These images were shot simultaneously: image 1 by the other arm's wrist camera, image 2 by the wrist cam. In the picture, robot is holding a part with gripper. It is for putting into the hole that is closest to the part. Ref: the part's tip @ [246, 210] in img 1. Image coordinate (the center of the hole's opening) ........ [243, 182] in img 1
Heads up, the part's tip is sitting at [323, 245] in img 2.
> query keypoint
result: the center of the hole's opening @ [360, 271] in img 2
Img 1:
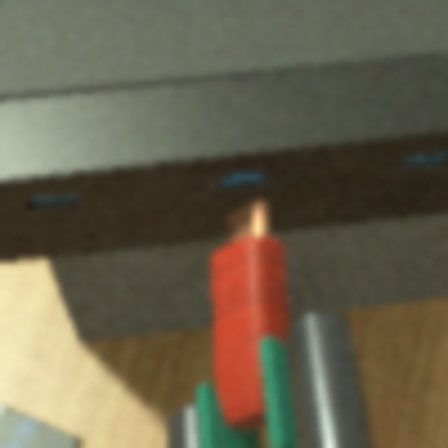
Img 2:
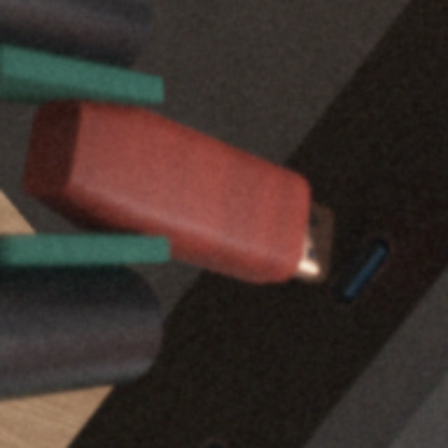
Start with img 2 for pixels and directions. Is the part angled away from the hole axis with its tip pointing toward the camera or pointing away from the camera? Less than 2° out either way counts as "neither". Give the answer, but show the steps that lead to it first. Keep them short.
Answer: If it were straight, the part would be seen about 36° from end-on
It's seen about 43° from end-on
Its tail end leans 43 - 36 = 7° away from the camera, so its tip points toward the camera
=> toward

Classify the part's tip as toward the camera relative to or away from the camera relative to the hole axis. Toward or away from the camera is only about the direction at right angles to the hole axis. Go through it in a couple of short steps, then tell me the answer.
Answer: Img 2: tip at [323, 245], hole at [360, 271]
Img 1: tip at [246, 210], hole at [243, 182]
Let g be the gap along the axis, d the offset away from img 2's camera, and s the offset downward in img 2
s ≈ -1.9 mm
In img 2 it looks 4.3 mm out along the axis: 0.56 g + 0.83 d + 0.01 s = 4.3
In img 1 it looks 4.6 mm out along the axis: 0.81 g + 0.48 d - 0.32 s = 4.6
Solving: g = 3.1 mm, d = 3.1 mm
=> away

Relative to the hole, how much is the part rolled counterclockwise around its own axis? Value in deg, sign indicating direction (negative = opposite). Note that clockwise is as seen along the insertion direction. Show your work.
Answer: Across its tip, its midline runs from [319, 283] to [327, 209]
Matched to the hole, that would run from [299, 274] to [347, 217]
So it's rolled about 43° counterclockwise
=> 43

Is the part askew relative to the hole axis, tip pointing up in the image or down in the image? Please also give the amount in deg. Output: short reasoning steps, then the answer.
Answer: Tip at [323, 245]
30 mm back along its center line: [97, 163]
If it were straight, that would be at [116, 204]
The difference has a component of 37.8 px up in the image
At about 11.56 px/mm, that's 37.8 / 11.56 = 3.3 mm
Its tail end leans asin(3.3 / 30) = 6° that way, so its tip points down in the image
=> down, 6°
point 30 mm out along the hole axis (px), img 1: [256, 347]
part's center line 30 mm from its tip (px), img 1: [254, 389]
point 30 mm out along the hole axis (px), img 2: [165, 236]
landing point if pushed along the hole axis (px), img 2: [339, 249]
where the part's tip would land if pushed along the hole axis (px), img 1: [245, 195]
